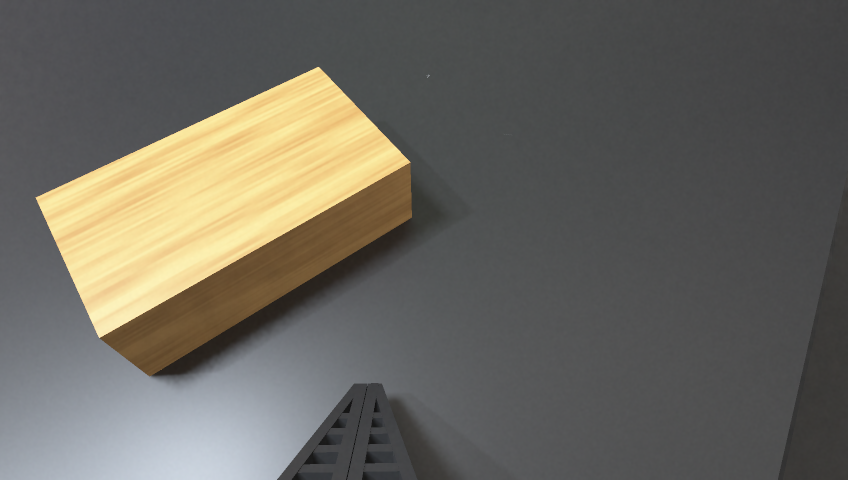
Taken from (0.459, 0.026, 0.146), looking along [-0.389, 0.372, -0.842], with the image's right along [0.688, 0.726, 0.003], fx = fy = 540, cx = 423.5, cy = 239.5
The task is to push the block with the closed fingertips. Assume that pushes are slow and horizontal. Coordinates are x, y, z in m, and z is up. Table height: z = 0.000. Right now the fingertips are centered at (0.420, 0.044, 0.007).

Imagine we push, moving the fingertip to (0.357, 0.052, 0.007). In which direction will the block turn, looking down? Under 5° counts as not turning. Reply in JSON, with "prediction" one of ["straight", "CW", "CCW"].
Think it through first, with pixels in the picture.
The push goes from (368, 395) to (258, 230).
In the picture, it goes mostly up.
The center of mass is at (241, 208). Projected to the push's height, it's at (247, 220).
The push's line passes through the center of mass.
Pushing up, through the center of mass, slides it with almost no turn.
Answer: {"prediction": "straight"}
